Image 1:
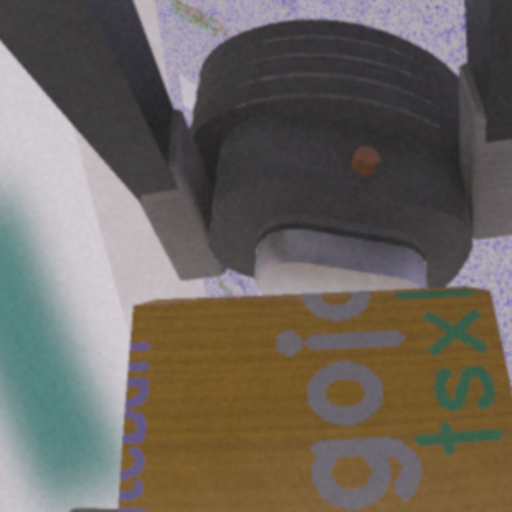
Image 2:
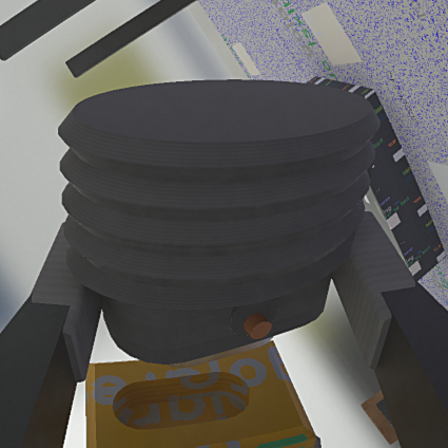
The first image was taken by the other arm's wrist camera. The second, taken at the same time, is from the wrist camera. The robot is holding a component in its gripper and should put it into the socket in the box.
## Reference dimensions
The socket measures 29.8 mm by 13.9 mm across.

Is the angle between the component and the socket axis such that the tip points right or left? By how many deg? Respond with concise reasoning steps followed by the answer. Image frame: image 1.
Tip at (342, 293)
50 mm back along its center line: (337, 95)
If it were straight, that would be at (319, 89)
The difference has a component of 17.4 px right
At about 4.82 px/mm, that's 17.4 / 4.82 = 3.6 mm
Its rear end leans asin(3.6 / 50) = 4° that way, so its tip points left
So: Left, 4°
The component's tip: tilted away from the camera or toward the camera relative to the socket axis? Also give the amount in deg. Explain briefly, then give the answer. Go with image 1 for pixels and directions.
Tip at (342, 293)
50 mm back along its center line: (337, 95)
If it were straight, that would be at (319, 89)
The difference has a component of 6.6 px away from the camera
At about 3.6 px/mm, that's 6.6 / 3.6 = 1.8 mm
Its rear end leans asin(1.8 / 50) = 2° that way, so its tip points toward the camera
So: Toward, 2°
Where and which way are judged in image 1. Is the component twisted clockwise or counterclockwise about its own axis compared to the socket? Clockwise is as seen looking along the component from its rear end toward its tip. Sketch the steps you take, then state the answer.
Across its tip, its midline runs from (260, 280) to (420, 305)
Matched to the socket, that would run from (258, 291) to (425, 294)
So it's rolled about 13° counterclockwise
So: Counterclockwise
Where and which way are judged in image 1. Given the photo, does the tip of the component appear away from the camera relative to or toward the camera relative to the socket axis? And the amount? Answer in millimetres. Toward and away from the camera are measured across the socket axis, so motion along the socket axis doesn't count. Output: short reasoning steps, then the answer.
Image 1: tip at (342, 293), socket at (295, 341)
Image 2: tip at (214, 337), socket at (181, 400)
Let g be the gap along the axis, d the offset away from image 1's camera, and s the offset to the right in image 1
s ≈ 7.7 mm
In image 1 it looks 7.5 mm out along the axis: 0.87 g - 0.49 d + 0.02 s = 7.5
In image 2 it looks 13.3 mm out along the axis: 0.59 g + 0.81 d + 0.03 s = 13.3
Solving: g = 12.4 mm, d = 7.1 mm
So: Away, 7.1 mm
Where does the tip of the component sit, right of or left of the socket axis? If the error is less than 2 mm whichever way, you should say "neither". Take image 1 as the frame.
Right
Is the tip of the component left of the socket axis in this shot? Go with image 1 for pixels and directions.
No
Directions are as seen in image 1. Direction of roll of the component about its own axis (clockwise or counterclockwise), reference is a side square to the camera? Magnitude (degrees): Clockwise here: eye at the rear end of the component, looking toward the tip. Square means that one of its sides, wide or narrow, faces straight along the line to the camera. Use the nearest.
Counterclockwise, 16°
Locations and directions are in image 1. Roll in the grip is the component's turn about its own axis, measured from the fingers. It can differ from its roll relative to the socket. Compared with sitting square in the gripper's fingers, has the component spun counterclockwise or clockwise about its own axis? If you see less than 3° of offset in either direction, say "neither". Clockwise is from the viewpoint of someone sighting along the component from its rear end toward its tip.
Counterclockwise
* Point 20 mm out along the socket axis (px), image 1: (289, 233)
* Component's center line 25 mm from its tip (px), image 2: (223, 241)
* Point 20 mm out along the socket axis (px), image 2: (178, 340)
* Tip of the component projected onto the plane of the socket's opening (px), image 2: (213, 373)
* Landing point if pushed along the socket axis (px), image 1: (348, 360)
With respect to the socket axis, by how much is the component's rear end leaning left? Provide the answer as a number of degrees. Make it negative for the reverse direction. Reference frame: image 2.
-4
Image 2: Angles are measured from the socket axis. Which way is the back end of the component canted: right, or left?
It's canted right.
